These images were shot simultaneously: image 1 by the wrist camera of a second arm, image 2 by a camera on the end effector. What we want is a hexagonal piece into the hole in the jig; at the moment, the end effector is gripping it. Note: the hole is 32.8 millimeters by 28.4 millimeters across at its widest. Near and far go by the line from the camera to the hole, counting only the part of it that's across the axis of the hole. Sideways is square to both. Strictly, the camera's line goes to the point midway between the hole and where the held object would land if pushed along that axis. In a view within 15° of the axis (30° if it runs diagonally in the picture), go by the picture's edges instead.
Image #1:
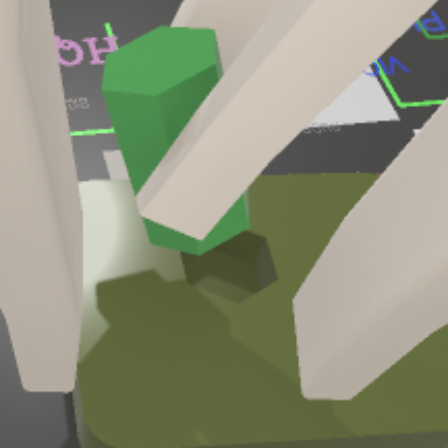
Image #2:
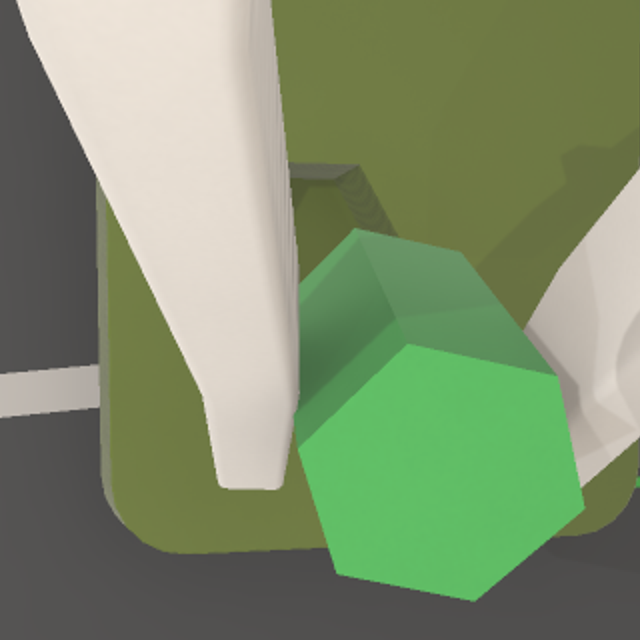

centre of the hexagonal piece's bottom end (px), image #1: [199, 217]
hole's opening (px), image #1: [227, 259]
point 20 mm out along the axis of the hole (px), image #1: [243, 216]
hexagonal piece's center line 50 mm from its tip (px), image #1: [158, 59]
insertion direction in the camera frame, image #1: [-0.06, 0.55, 0.84]
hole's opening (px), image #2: [313, 248]
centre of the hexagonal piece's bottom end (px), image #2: [381, 328]
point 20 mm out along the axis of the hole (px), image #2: [353, 232]
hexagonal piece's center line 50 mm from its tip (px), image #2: [442, 478]
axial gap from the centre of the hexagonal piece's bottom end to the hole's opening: 23.8 mm
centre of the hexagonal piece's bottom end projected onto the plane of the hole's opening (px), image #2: [331, 334]
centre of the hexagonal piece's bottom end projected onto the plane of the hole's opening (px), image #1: [183, 269]

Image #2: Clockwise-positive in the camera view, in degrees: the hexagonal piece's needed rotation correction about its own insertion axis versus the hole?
-11°

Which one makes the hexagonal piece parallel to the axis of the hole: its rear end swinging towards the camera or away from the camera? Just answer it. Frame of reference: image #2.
away

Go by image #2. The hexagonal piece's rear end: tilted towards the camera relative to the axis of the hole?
yes
